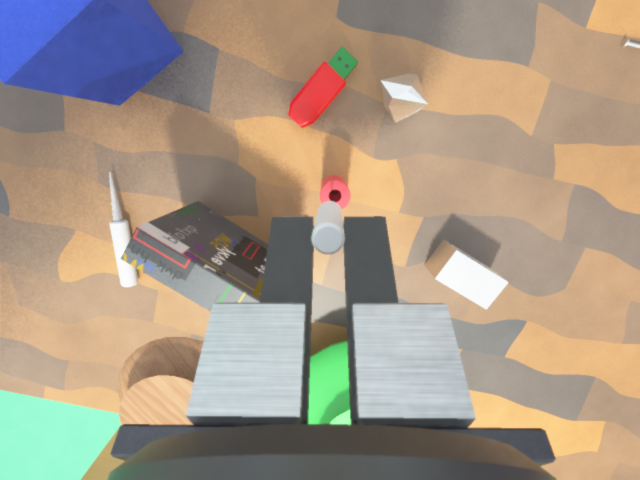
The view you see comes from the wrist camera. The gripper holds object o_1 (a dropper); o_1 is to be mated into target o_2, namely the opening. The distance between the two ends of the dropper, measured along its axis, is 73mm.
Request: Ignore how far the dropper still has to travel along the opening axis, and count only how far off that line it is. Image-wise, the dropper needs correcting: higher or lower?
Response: Higher

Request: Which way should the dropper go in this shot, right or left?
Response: It should go right.
